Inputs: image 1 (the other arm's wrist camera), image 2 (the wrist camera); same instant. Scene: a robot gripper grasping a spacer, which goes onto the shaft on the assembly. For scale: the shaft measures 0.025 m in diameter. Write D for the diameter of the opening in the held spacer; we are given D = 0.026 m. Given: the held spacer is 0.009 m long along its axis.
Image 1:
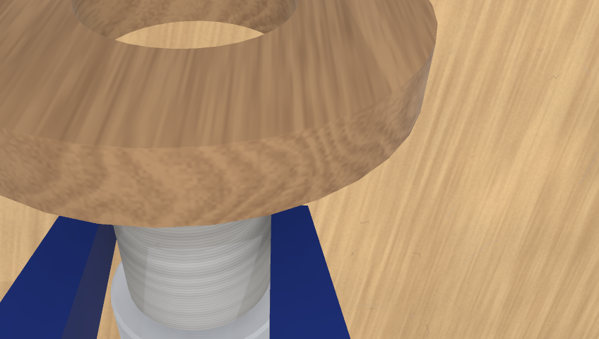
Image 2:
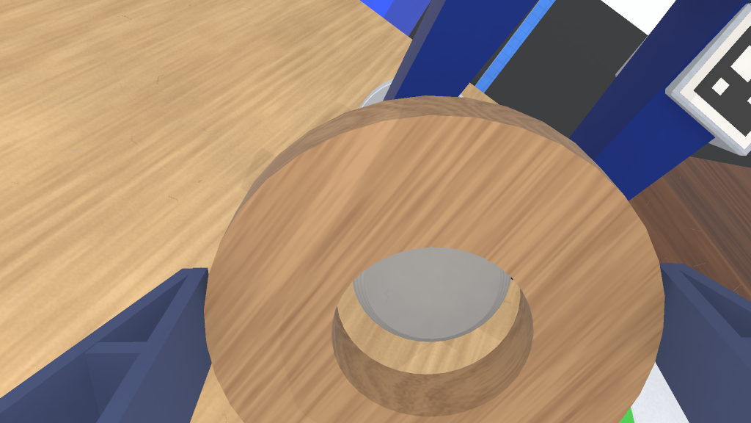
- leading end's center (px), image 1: (193,65)
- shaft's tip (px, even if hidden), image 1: (184,112)
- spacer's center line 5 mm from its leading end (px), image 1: (190,29)
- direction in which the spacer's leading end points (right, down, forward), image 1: [-0.05, 0.76, 0.64]
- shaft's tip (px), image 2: (432,281)
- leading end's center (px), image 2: (428,299)
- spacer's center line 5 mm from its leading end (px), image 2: (430,319)
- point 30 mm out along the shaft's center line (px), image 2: (448,416)
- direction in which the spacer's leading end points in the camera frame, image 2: [0.02, -0.40, 0.91]
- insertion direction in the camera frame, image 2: [0.02, -0.40, 0.91]
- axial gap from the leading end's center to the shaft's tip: 7.8 mm
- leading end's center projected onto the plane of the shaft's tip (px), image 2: (425,272)
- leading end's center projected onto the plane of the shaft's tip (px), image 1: (198,115)

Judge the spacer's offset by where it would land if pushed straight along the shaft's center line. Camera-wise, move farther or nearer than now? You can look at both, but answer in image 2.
Farther

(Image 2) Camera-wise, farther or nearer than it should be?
Nearer
